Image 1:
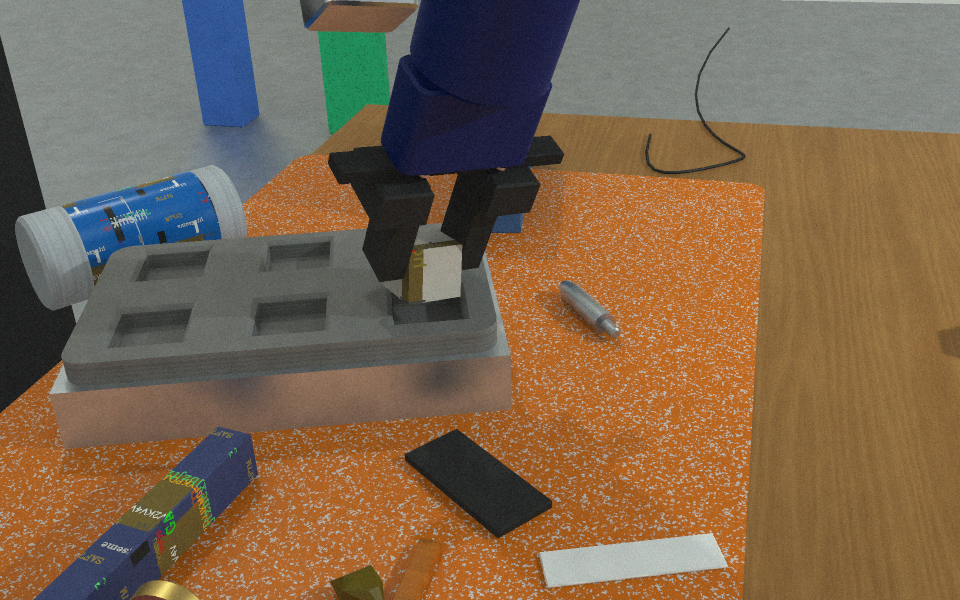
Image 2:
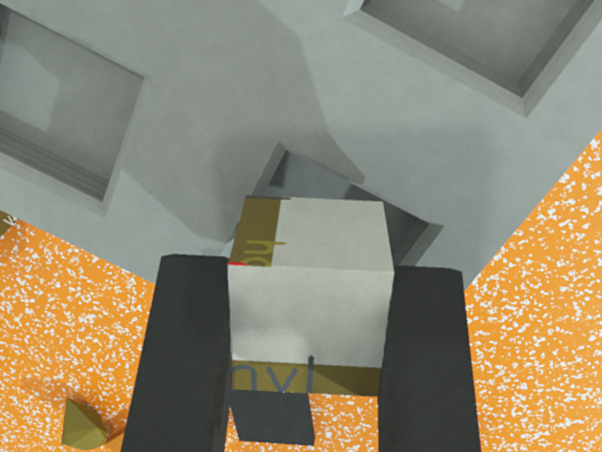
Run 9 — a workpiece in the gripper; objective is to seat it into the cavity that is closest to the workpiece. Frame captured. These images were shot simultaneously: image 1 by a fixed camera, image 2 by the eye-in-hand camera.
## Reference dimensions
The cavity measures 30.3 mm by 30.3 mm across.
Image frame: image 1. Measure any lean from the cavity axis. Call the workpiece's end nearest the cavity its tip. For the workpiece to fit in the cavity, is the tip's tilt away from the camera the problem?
No
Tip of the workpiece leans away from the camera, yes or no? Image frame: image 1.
No
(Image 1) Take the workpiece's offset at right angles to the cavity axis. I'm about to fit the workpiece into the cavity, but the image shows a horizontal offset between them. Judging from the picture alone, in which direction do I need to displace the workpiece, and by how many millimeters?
Right, 1.9 mm.
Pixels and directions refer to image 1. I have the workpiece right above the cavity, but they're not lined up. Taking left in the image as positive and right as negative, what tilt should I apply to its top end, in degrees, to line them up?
5°
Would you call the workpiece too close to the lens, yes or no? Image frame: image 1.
No
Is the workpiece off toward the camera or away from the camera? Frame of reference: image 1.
away from the camera
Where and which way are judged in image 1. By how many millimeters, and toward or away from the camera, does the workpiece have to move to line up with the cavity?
1.1 mm toward the camera.
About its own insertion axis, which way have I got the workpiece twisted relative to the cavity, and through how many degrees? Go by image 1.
Counterclockwise, through 24 degrees.
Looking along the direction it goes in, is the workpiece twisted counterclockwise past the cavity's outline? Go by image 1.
Yes.
